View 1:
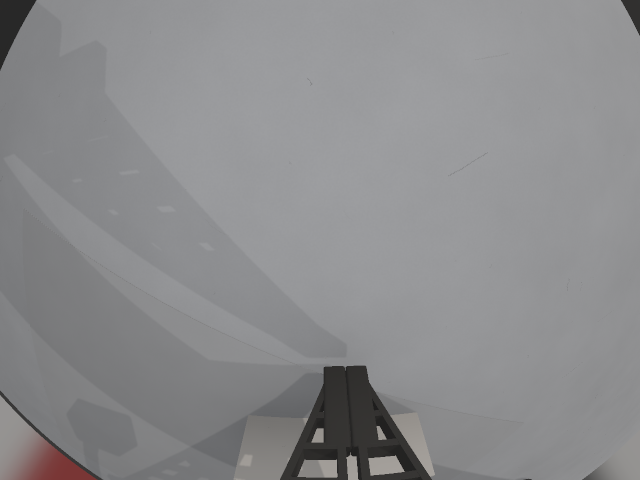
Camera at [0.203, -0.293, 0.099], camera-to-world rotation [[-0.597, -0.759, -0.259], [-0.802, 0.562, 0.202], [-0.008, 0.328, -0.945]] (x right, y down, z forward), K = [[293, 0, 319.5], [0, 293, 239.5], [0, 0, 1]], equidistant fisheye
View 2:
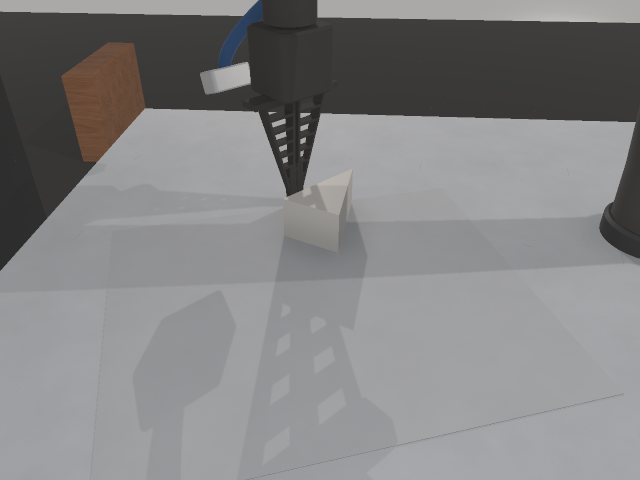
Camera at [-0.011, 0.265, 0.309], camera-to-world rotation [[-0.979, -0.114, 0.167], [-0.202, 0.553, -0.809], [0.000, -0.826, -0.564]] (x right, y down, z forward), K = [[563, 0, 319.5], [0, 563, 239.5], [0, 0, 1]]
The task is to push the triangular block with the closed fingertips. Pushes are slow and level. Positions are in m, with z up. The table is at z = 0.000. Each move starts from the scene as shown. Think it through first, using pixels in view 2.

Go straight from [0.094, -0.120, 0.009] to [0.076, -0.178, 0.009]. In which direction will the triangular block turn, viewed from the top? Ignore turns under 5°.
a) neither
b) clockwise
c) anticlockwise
Center of mass: [325, 211]
Path: [292, 266] to [324, 233]
Looking along the push, its line passes 0.009 m right of the center of mass.
Pushing on the right turns it counterclockwise.
Answer: c

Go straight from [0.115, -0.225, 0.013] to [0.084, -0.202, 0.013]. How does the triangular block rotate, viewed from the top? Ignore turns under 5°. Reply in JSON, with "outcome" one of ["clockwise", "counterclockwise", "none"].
Center of mass: [325, 211]
Path: [296, 201] to [321, 216]
Looking along the push, its line passes 0.001 m left of the center of mass.
That leaves almost no lever to turn it.
Answer: {"outcome": "none"}
